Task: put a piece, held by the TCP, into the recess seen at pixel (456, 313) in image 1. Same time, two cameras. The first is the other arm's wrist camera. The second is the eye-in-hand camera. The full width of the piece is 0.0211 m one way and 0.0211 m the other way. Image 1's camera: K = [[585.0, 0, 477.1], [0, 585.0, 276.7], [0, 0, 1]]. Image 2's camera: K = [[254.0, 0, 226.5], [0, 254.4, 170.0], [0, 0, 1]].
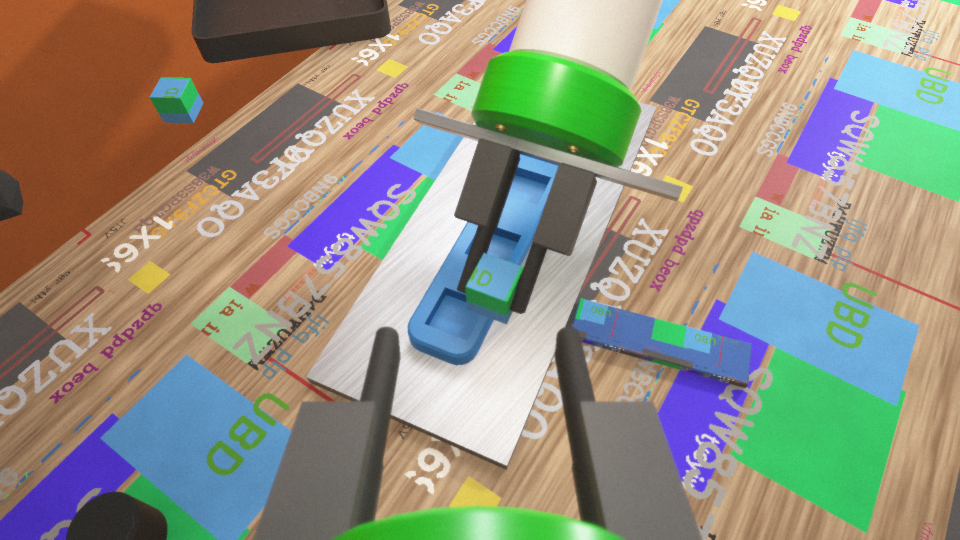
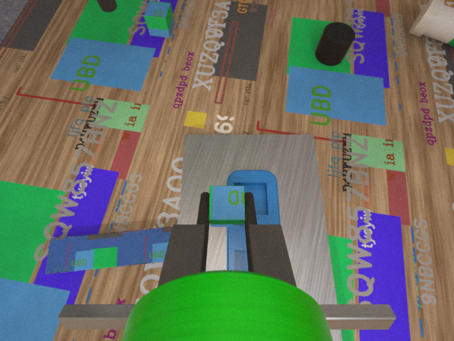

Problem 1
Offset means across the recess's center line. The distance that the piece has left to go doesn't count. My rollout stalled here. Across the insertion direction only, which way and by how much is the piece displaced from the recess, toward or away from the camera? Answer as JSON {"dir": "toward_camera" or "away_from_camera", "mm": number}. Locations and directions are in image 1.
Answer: {"dir": "away_from_camera", "mm": 2.2}
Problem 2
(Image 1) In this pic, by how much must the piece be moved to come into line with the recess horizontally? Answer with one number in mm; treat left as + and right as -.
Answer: +20.0 mm
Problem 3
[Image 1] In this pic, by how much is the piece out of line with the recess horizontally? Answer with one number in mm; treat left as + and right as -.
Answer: -20.0 mm
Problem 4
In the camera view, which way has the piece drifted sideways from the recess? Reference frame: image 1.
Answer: To the right
